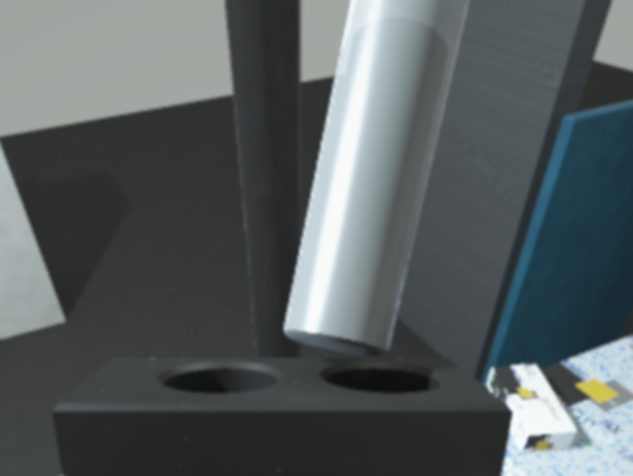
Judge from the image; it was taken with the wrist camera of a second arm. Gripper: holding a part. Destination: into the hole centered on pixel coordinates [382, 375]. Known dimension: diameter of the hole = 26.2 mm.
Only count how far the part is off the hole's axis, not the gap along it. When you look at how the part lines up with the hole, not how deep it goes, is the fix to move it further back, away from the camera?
No
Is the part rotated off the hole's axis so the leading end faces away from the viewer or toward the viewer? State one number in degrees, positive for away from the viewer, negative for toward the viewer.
-17
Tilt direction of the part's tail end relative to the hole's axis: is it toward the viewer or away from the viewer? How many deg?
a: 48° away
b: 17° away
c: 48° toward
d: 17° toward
b
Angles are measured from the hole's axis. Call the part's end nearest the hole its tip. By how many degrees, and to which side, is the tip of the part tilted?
9° to the left
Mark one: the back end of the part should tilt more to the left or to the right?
left
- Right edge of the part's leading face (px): (381, 355)
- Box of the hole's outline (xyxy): [325, 362, 440, 391]
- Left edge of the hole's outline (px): (325, 373)
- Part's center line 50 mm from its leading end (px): (382, 128)
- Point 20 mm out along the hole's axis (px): (389, 285)
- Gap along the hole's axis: 4.9 mm
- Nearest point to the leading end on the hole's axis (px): (384, 354)
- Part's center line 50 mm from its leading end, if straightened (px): (345, 103)
